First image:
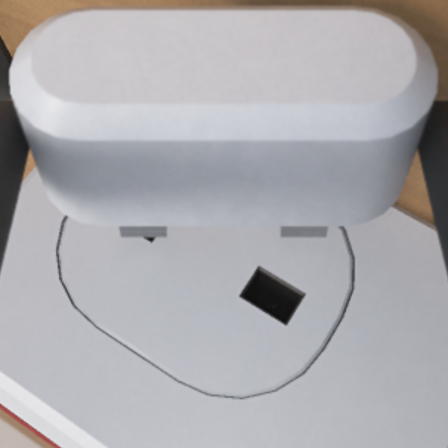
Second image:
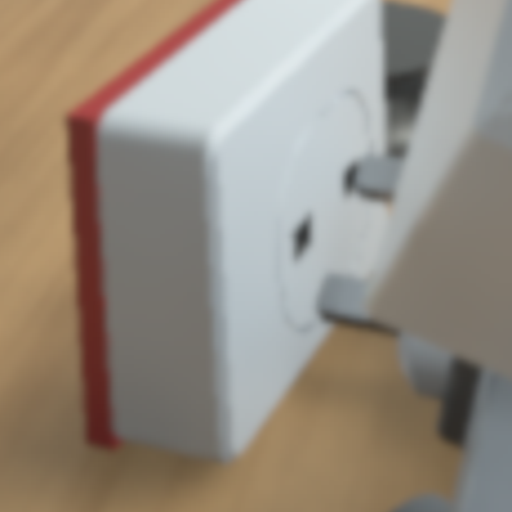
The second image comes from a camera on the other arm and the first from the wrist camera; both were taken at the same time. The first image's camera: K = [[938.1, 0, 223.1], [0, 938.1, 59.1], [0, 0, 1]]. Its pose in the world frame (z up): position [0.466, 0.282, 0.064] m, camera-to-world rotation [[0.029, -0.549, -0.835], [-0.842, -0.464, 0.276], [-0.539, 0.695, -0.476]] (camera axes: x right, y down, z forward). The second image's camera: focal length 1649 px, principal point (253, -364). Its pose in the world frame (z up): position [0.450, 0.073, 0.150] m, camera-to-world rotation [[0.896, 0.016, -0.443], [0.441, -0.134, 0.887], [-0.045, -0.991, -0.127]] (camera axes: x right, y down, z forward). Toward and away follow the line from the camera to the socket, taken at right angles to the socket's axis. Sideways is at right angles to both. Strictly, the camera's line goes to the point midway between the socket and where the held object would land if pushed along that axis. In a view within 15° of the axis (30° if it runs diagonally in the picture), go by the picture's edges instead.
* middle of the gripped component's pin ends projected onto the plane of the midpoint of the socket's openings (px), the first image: (223, 232)
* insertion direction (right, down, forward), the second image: [-0.91, -0.01, 0.41]
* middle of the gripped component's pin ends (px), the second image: (341, 234)
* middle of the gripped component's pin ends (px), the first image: (223, 225)

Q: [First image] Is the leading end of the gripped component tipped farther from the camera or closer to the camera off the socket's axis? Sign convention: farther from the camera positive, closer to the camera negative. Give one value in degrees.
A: 0
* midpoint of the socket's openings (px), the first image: (204, 254)
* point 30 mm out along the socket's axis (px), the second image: (504, 236)
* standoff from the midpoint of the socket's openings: 2 mm
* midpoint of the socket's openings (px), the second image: (328, 207)

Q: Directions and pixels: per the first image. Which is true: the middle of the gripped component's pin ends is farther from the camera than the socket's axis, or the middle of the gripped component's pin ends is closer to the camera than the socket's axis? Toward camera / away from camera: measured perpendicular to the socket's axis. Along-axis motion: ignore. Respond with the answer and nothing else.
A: farther
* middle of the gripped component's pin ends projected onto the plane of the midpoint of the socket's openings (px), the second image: (328, 232)
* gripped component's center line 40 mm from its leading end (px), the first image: (223, 65)
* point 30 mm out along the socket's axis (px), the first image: (200, 149)

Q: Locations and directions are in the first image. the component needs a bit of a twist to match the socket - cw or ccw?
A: cw

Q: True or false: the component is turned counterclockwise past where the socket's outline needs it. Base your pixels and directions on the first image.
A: True
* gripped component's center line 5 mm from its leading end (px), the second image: (369, 239)
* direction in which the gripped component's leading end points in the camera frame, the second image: [-0.91, -0.01, 0.41]
